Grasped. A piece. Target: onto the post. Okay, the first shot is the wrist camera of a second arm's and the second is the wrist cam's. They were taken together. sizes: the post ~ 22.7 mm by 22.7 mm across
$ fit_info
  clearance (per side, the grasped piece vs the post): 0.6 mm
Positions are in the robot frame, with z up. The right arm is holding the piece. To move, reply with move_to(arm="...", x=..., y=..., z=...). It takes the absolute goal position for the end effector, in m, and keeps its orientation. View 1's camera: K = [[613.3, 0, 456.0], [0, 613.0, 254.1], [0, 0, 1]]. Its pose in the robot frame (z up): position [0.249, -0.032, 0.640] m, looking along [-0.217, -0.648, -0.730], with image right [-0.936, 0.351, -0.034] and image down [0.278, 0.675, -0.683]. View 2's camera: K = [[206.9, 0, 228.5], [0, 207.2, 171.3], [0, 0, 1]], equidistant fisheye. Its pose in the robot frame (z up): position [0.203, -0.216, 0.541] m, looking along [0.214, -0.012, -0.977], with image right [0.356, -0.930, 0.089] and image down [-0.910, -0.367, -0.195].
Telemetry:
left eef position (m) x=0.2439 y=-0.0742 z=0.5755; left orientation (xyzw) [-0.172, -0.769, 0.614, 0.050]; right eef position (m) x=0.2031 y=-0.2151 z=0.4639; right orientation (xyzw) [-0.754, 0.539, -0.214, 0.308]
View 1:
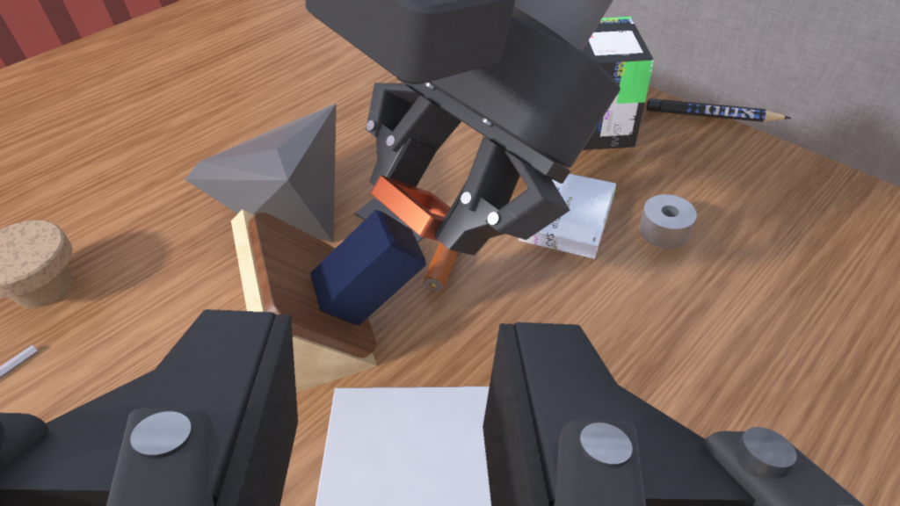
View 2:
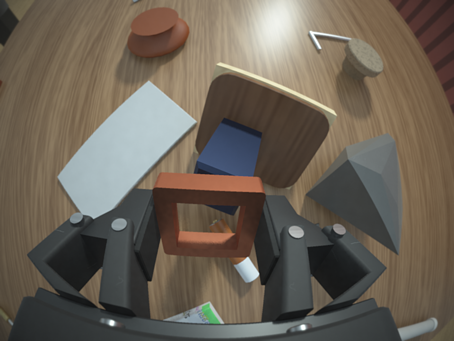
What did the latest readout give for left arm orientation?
[-0.172, -0.769, 0.614, 0.050]
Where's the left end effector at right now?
x=0.2439 y=-0.0742 z=0.5755
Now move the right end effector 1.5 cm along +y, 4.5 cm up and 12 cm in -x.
move_to(arm="right", x=0.0831, y=-0.2001, z=0.5089)
